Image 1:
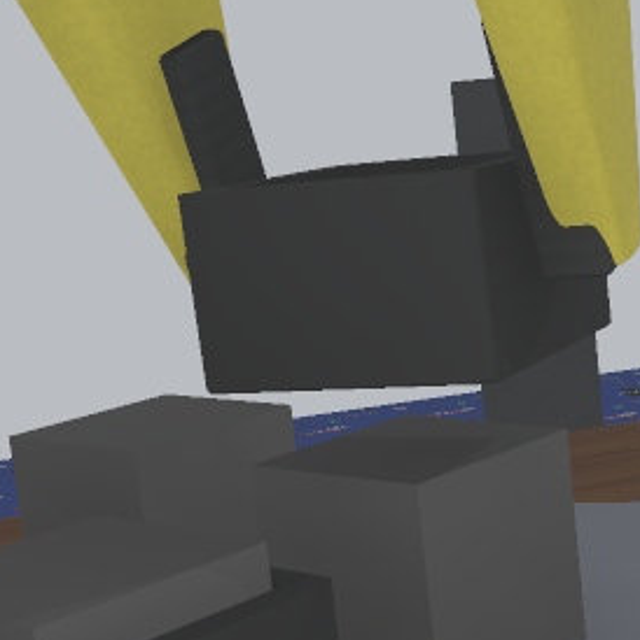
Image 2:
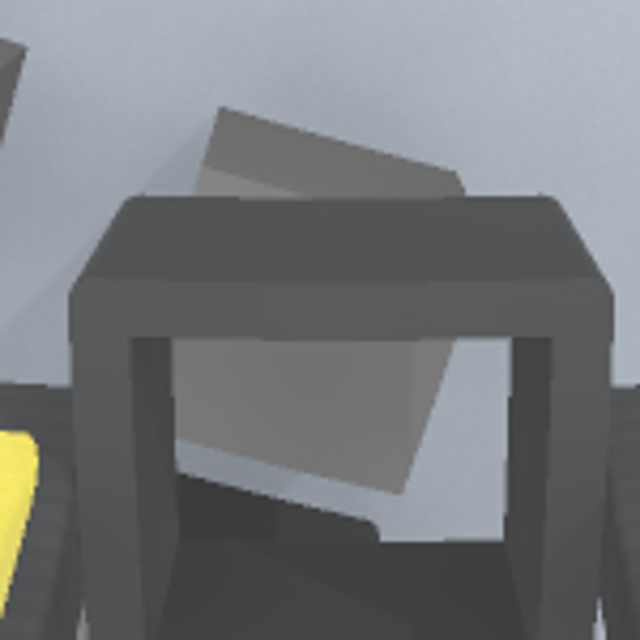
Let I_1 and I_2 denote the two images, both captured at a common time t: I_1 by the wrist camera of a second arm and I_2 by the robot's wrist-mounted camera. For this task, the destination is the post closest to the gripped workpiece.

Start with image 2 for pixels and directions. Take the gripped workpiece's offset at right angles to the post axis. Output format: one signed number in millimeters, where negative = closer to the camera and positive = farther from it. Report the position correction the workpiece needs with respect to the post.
-1
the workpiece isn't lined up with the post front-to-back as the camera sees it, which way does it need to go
forward, toward the camera
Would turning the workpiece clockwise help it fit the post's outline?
Yes.
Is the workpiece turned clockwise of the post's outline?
No.
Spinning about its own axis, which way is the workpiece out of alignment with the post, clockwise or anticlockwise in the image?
It's out anticlockwise.
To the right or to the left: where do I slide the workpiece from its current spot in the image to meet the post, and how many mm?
To the left, 3 mm
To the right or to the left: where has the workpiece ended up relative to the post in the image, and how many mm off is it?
To the right, 3 mm
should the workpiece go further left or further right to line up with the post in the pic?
further left
